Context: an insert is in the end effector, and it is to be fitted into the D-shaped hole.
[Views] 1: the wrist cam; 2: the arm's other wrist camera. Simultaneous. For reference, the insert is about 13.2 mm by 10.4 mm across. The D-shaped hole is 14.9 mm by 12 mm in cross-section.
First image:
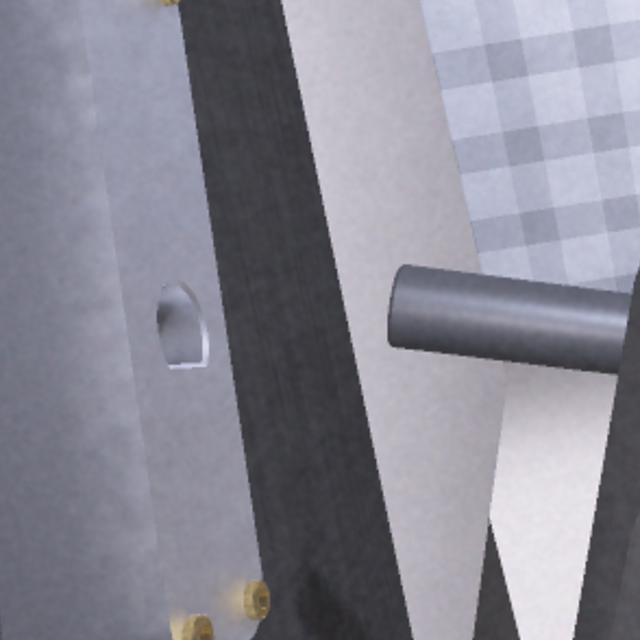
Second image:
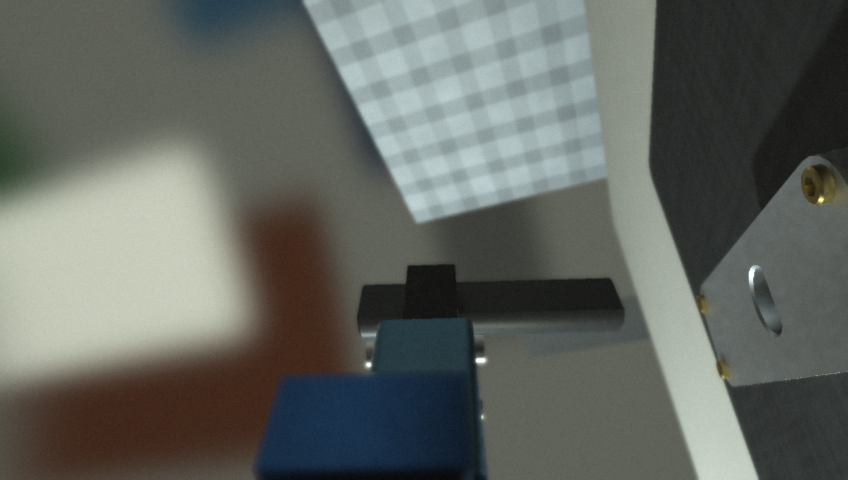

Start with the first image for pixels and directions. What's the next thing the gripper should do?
Swing the insert's back end 16 degrees toward the top of the picture and 5 degrees nearer to the camera, pivoting on its tip. Turn it 34 degrees clockwise, as seen from its back end. Move the insert 1 mm toward the top of the picture and 5 mm nearer to the camera. Then push it straight in.
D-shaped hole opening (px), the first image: x=184, y=332
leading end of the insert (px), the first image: x=394, y=306
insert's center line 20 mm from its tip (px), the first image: x=525, y=323
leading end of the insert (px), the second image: x=616, y=304
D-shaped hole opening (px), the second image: x=764, y=300
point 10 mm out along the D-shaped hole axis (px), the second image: x=715, y=309
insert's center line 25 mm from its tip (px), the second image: x=510, y=307
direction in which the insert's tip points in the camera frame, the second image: [1.00, -0.03, -0.03]
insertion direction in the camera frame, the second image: [0.94, -0.22, -0.25]
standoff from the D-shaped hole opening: 30 mm
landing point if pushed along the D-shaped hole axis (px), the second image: x=758, y=279
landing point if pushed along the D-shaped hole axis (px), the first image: x=199, y=337
